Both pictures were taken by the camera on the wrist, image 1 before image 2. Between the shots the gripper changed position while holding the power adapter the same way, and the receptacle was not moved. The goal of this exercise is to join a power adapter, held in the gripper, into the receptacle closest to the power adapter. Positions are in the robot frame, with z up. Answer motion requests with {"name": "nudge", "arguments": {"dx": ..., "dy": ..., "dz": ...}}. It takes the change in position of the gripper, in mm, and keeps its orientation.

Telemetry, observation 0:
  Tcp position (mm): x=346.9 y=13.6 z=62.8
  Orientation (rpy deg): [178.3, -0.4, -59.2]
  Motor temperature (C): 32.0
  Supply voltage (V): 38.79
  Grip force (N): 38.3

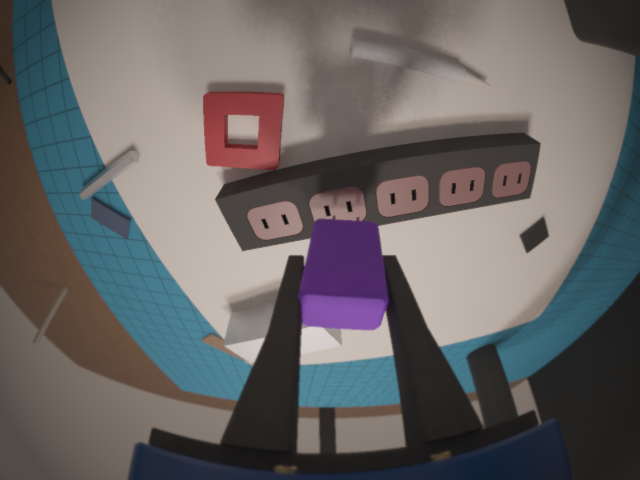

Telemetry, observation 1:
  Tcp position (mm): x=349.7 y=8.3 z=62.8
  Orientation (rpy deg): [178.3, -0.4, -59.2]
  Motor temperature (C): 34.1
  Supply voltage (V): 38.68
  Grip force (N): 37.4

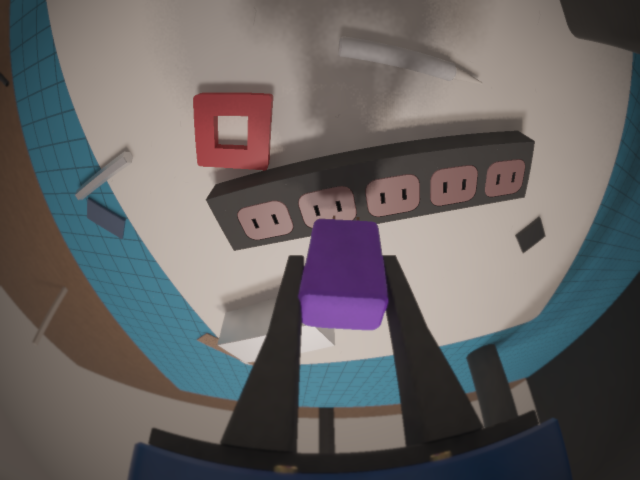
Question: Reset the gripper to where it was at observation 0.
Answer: {"name": "nudge", "arguments": {"dx": -2.8, "dy": 5.3, "dz": 0.0}}
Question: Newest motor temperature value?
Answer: 34.1 C
